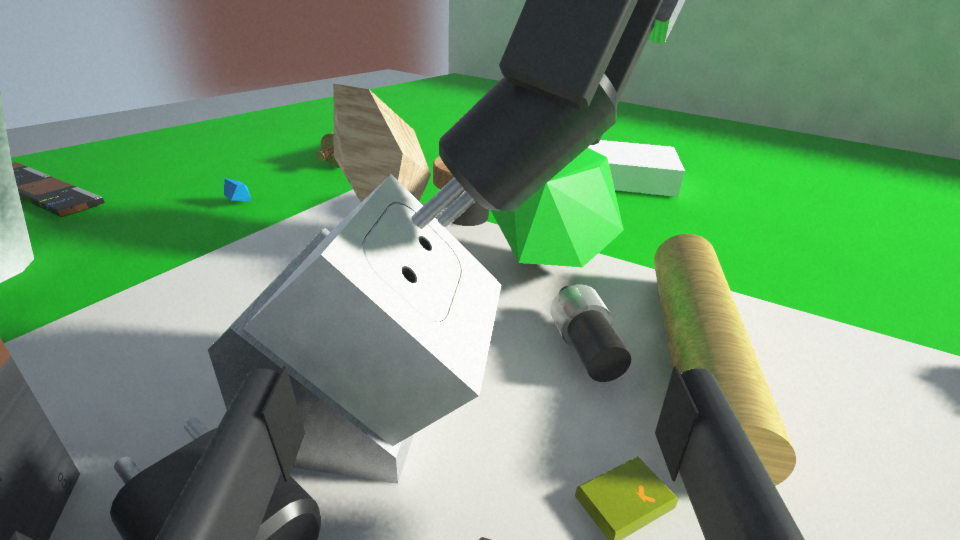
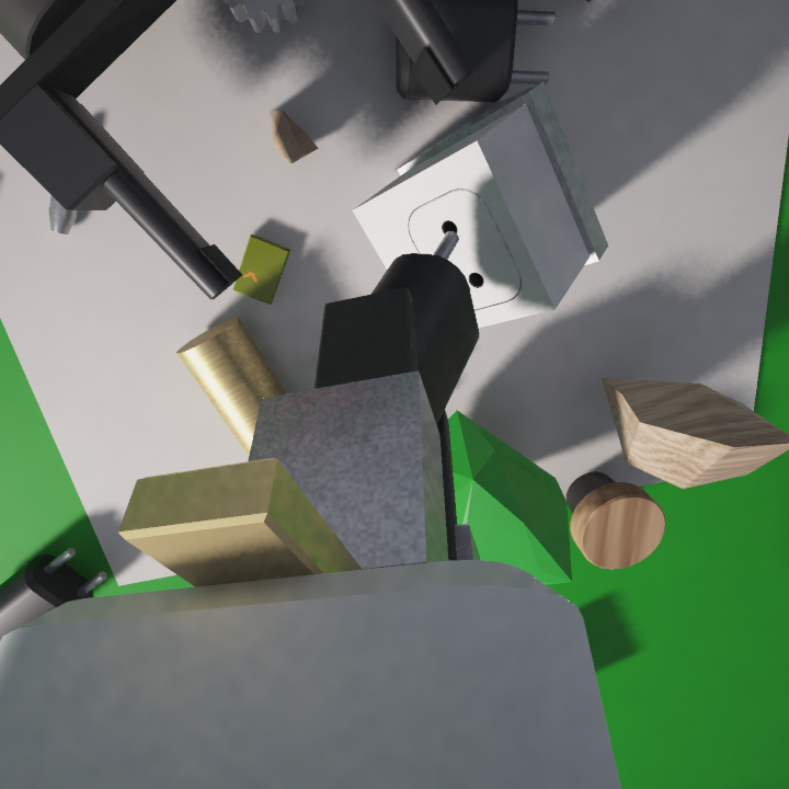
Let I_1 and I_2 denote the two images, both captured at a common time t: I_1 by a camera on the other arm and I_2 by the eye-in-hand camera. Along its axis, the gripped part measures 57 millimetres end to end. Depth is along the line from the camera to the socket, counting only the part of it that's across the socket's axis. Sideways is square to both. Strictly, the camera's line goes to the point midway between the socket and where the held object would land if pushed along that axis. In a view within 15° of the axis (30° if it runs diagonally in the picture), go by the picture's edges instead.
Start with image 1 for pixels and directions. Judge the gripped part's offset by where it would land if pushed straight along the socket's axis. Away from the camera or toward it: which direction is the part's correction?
Away from the camera.
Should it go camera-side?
No.
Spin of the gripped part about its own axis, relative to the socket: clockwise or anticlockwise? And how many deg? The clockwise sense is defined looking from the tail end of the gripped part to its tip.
Clockwise, 23°
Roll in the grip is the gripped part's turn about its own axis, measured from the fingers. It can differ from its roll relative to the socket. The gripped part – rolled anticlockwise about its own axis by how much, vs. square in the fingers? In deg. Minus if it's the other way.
2
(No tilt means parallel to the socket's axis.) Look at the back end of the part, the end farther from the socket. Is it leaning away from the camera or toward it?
Away
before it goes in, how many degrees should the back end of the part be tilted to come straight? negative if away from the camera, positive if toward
+11°
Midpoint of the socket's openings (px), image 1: [417, 258]
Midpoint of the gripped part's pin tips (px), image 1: [429, 223]
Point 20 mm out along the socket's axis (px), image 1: [465, 219]
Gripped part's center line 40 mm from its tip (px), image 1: [538, 123]
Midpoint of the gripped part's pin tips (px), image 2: [459, 263]
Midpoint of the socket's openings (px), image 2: [463, 255]
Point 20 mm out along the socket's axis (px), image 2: [433, 285]
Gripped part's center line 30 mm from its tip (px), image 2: [420, 331]
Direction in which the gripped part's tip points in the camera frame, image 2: [0.42, -0.75, 0.51]
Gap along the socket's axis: 11.7 mm
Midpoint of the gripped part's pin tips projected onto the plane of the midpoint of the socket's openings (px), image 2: [475, 245]
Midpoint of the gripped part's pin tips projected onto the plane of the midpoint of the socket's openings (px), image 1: [402, 246]
